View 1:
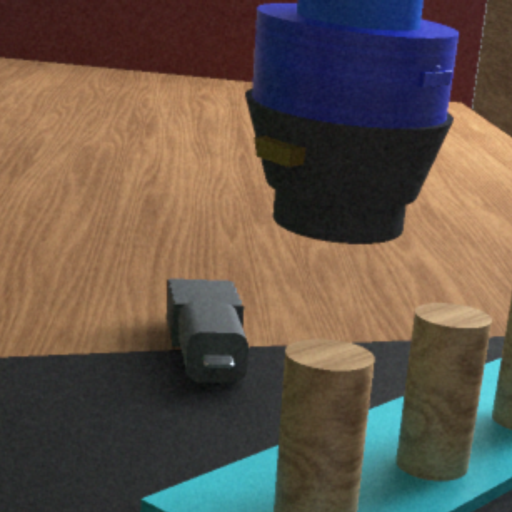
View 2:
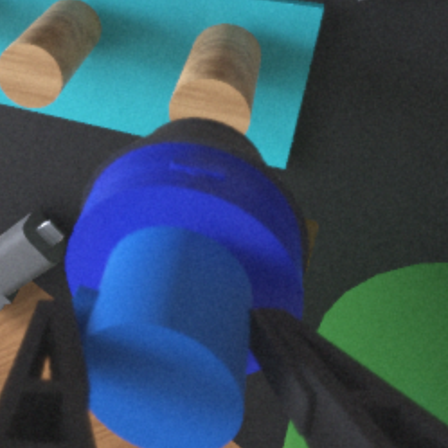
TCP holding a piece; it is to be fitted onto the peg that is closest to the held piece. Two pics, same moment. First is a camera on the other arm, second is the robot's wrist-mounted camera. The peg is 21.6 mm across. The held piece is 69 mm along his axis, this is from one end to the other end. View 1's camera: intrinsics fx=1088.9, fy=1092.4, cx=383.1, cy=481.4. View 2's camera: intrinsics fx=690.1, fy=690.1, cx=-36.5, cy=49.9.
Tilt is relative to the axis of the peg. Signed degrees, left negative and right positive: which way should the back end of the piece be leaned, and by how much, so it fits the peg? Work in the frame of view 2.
-1.7°
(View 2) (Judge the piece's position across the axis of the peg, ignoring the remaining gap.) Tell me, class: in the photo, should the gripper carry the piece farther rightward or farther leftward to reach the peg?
It should carry it farther leftward.
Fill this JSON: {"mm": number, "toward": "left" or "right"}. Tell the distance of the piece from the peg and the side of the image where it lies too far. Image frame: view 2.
{"mm": 1.9, "toward": "right"}
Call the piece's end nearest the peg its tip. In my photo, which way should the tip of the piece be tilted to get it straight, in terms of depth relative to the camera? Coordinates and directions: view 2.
Toward the camera
